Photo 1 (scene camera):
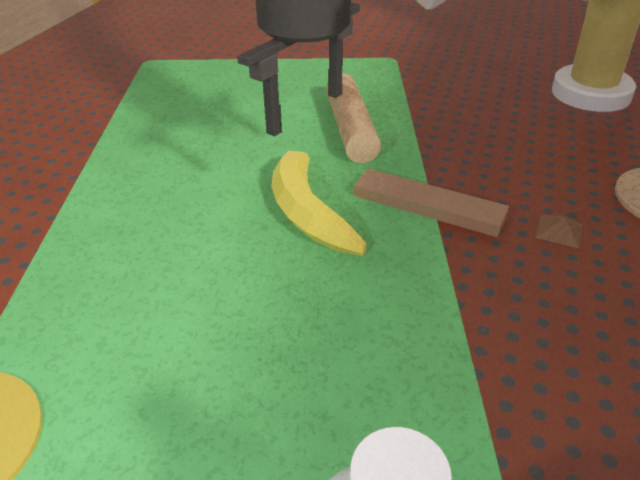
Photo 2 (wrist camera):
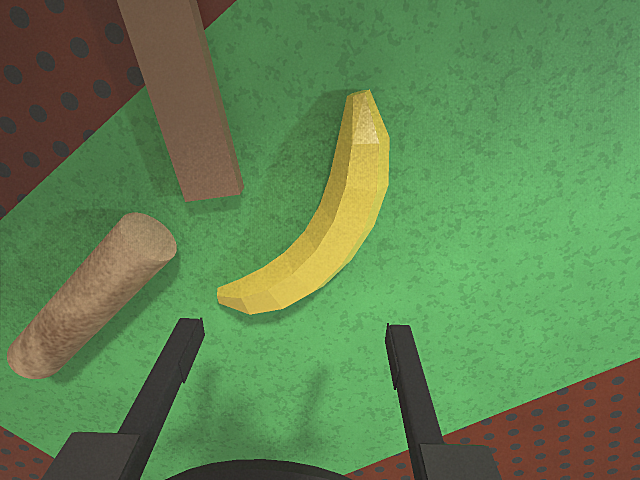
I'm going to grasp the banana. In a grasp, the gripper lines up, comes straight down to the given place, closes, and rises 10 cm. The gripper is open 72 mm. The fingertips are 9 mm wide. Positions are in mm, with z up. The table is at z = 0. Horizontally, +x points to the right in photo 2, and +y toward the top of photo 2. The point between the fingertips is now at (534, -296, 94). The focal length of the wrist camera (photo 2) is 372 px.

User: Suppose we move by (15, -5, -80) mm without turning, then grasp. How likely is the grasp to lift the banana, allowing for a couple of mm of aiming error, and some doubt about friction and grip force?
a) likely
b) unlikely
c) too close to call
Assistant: c

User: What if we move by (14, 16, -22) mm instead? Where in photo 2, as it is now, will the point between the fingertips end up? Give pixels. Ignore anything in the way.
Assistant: (330, 265)

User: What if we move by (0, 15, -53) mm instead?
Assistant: (302, 235)

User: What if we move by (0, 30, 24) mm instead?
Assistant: (285, 305)

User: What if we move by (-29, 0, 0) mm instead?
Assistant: (220, 328)
